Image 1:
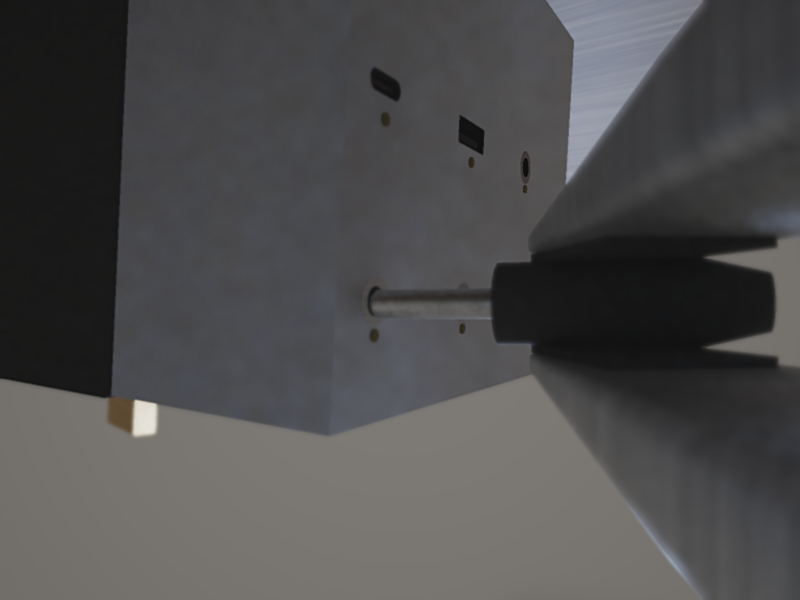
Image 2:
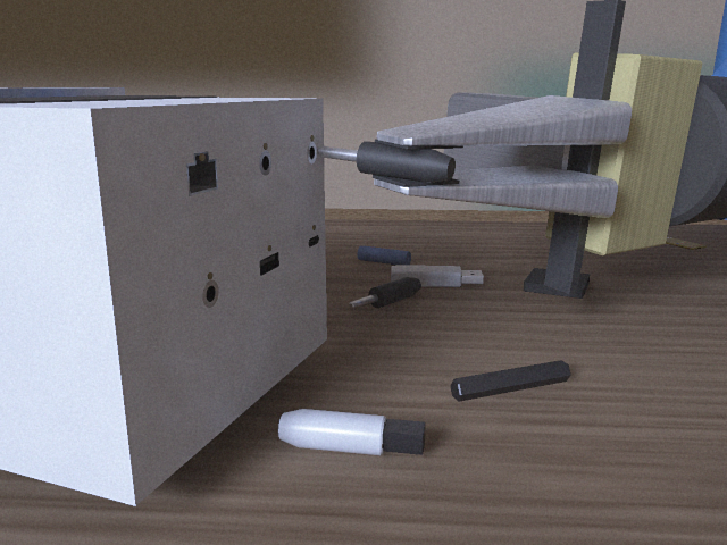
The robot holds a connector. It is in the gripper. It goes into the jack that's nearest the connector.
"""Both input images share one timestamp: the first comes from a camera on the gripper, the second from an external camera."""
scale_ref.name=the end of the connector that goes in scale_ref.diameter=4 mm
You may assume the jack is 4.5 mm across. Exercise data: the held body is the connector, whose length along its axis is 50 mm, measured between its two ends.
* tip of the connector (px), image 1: [373, 304]
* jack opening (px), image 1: [374, 301]
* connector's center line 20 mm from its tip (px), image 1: [514, 303]
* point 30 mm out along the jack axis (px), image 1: [580, 314]
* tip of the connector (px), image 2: [319, 151]
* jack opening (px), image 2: [311, 152]
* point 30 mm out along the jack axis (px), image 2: [393, 156]
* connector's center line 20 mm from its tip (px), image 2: [369, 157]
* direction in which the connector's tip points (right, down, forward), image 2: [-0.87, -0.20, 0.45]
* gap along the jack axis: 1.6 mm
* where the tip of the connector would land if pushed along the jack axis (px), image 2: [315, 151]
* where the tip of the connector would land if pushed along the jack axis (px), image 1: [364, 303]
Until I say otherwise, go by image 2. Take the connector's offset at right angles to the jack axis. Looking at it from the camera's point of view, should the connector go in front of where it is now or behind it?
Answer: front
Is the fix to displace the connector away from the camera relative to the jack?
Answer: No
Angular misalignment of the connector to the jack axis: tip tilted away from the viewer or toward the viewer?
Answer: away
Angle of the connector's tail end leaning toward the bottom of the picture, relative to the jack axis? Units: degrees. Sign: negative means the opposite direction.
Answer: +4
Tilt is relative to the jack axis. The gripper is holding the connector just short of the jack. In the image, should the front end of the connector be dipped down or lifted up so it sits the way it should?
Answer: down
